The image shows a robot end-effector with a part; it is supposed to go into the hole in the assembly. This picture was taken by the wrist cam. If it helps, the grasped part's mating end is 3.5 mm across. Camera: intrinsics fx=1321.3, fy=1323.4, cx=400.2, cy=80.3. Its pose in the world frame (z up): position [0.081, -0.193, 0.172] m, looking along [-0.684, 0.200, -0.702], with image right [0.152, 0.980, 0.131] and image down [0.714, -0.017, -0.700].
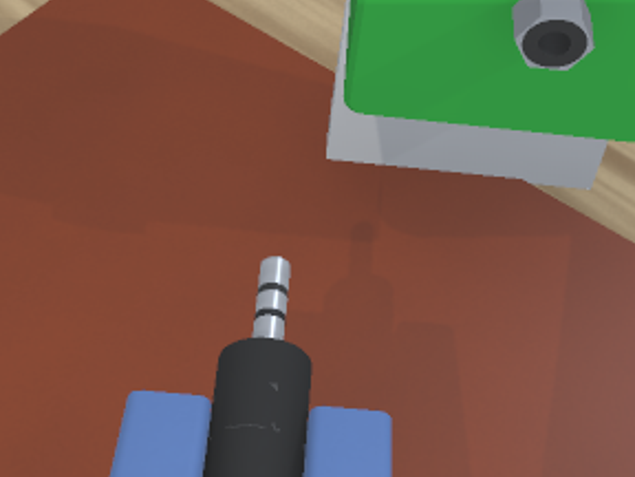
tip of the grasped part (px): [276, 262]
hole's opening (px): [554, 43]
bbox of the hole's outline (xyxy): [537, 31, 571, 55]
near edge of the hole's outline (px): [555, 31]
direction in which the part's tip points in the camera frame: [0.02, -0.71, 0.71]
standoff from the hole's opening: 0.0269 m
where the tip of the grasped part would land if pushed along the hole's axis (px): [293, 99]
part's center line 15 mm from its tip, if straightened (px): [264, 371]
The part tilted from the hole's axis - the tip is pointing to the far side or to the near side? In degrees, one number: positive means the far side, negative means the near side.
0
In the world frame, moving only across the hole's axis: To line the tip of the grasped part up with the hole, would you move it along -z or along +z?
+z
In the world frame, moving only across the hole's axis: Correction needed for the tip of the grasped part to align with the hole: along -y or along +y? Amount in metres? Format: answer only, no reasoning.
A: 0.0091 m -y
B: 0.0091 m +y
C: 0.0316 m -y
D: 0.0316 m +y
D
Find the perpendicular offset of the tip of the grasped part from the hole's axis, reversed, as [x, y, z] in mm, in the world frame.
[5.5, 31.6, 15.1]
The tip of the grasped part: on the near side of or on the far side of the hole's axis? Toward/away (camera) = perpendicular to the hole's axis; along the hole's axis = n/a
far side
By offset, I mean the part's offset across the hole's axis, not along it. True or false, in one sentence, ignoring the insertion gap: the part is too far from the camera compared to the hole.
True, it is too far from the camera.
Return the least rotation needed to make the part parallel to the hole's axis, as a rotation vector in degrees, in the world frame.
[0, 0, 0]
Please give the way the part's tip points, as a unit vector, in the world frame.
[-0.99, 0.17, 0.00]
